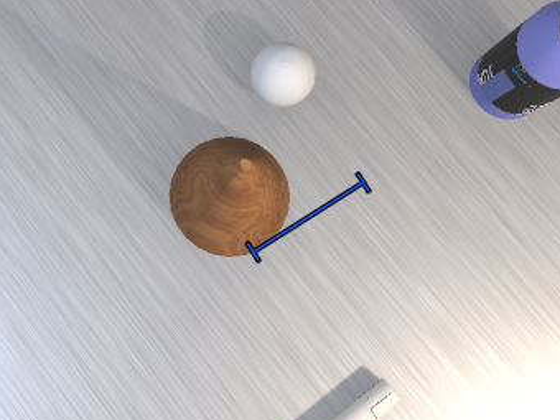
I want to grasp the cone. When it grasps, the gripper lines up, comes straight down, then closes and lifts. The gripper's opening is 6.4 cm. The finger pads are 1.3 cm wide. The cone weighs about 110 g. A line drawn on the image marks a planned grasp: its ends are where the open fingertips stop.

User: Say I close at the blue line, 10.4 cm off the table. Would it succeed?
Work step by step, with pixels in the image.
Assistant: Open fingertips: (253, 252) and (363, 182)
Way in: clear.
Between the pads: nothing. They close 2.4 cm to the side of it.
Answer: No.
